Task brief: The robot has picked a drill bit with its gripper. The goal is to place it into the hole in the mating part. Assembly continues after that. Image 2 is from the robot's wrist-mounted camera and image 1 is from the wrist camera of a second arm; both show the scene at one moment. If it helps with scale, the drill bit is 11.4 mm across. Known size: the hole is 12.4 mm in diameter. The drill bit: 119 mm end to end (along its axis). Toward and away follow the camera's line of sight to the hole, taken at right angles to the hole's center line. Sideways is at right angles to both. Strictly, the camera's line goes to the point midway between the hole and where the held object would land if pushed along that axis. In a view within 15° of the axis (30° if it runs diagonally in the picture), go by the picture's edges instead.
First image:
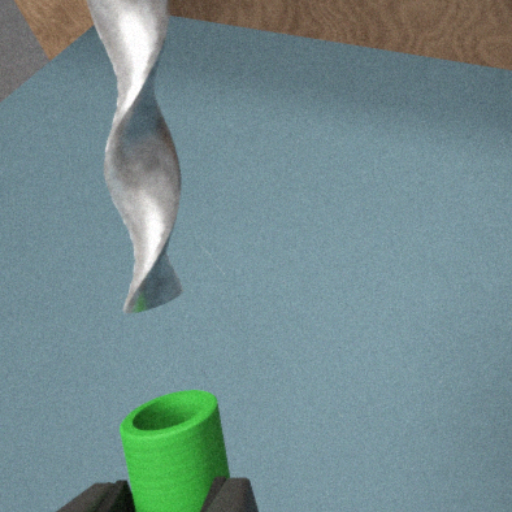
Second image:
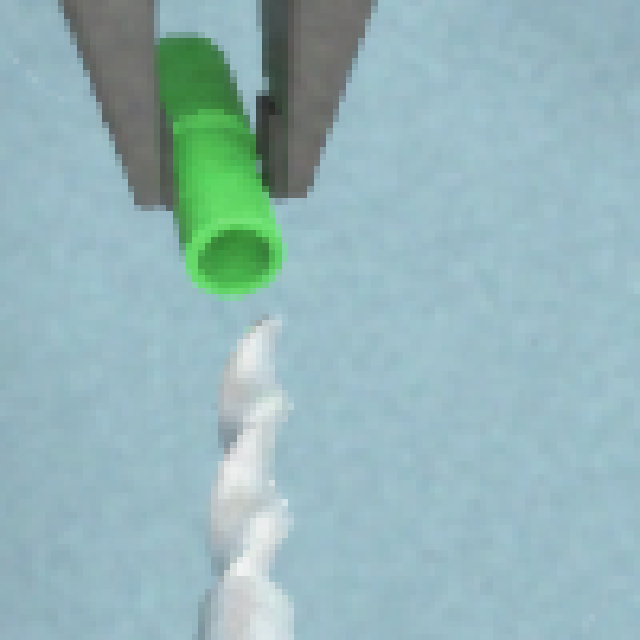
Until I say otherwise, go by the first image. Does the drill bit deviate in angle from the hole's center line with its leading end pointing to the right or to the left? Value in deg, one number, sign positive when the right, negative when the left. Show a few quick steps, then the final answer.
Leading end at (154, 299)
30 mm back along its center line: (140, 136)
If it were straight, that would be at (124, 132)
The difference has a component of 14.7 px to the right
At about 6.71 px/mm, that's 14.7 / 6.71 = 2.2 mm
Its rear end leans asin(2.2 / 30) = 4° that way, so its leading end points to the left
So: -4
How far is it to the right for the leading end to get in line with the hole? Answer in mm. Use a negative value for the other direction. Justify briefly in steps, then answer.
Leading end at (154, 299), hole at (169, 411)
Gap along the axis ≈ 20.9 mm
Pushed straight in, it lands at (173, 407)
Its miss has a component of 4.7 px to the right
Scale that way ≈ 6.11 px/mm
Offset = 4.7 / 6.11 = 0.8 mm
So: -0.8
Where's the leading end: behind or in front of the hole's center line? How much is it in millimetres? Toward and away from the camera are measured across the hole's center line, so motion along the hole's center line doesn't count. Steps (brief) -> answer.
The first image: leading end at (154, 299), hole at (169, 411)
The second image: leading end at (257, 343), hole at (235, 259)
Let g be the gap along the axis, d the offset away from the first image's camera, and s the offset to the right in the first image
s ≈ 0.8 mm
In the first image it looks 19.5 mm out along the axis: 0.91 g + 0.42 d = 19.5
In the second image it looks 13.6 mm out along the axis: 0.6 g + 0.76 d + 0.25 s = 13.6
Solving: g = 20.9 mm, d = 1.1 mm
So: behind, 1.1 mm
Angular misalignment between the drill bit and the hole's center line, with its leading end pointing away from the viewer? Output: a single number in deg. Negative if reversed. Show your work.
If it were straight, the drill bit would be seen about 75° from end-on
It's seen about 61° from end-on
Its rear end leans 75 - 61 = 14° toward the viewer, so its leading end points away from the viewer
So: 14
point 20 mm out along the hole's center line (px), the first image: (150, 307)
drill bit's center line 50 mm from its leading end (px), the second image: (250, 532)
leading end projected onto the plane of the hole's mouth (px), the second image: (235, 266)
